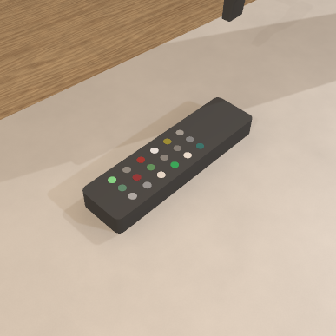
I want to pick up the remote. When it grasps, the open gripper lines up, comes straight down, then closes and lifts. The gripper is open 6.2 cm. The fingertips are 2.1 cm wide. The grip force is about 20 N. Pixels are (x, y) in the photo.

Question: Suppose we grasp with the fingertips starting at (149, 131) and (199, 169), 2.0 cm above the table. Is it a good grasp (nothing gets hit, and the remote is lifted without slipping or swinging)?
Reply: No
